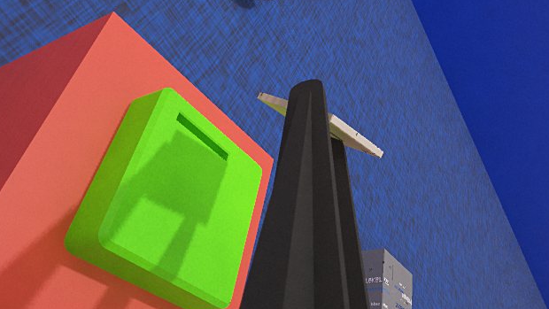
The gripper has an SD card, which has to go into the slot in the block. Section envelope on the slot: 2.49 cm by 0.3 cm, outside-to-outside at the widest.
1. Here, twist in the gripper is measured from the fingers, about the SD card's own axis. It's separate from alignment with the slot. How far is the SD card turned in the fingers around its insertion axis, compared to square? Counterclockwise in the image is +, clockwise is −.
30°
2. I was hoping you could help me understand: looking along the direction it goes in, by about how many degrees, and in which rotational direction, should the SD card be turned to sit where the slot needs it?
10° clockwise
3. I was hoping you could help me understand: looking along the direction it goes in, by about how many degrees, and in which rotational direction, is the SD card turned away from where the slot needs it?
10° counterclockwise
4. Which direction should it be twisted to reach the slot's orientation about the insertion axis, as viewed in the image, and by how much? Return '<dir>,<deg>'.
clockwise,10
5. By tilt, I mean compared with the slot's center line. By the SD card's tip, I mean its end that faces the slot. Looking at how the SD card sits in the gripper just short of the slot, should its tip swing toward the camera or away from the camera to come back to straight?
Its tip should swing 24° toward the camera.
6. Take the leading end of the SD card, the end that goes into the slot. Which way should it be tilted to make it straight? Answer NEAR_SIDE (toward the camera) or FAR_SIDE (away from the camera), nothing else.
NEAR_SIDE
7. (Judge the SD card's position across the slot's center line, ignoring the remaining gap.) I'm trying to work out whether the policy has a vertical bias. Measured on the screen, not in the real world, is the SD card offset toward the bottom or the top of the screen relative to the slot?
Top
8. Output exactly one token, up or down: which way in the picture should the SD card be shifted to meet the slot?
down
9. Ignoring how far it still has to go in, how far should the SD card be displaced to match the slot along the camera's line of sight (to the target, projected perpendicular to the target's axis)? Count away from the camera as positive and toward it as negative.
-4 mm
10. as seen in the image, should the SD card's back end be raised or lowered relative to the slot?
it should be raised.
